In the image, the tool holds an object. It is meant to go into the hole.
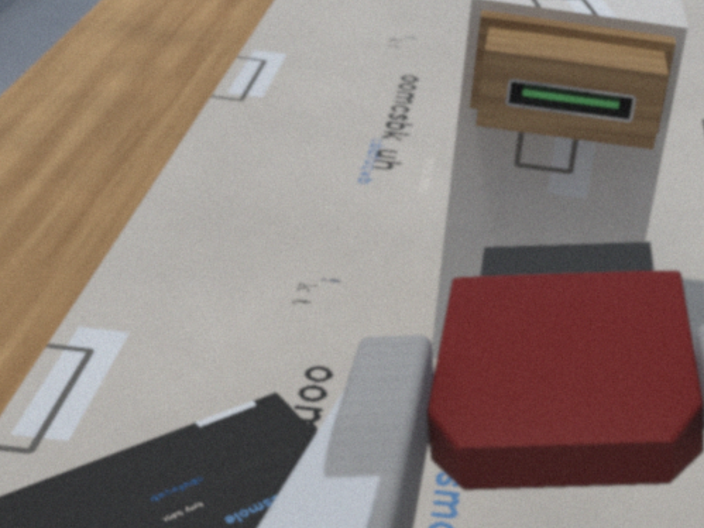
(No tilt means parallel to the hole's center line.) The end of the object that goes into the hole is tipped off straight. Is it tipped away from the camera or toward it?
away
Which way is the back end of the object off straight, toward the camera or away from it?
Toward the camera, by 3.8°.
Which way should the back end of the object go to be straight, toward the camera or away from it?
Away from the camera, by 3.8°.
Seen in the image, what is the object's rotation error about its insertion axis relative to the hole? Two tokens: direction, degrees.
anticlockwise 10.4
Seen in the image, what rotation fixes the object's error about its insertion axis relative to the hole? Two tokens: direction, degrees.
clockwise 10.4
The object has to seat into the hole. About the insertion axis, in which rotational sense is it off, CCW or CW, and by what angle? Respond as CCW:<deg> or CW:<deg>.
CCW:10.4
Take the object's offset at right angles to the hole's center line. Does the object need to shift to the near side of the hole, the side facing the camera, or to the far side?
far
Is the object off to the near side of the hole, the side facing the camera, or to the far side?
near
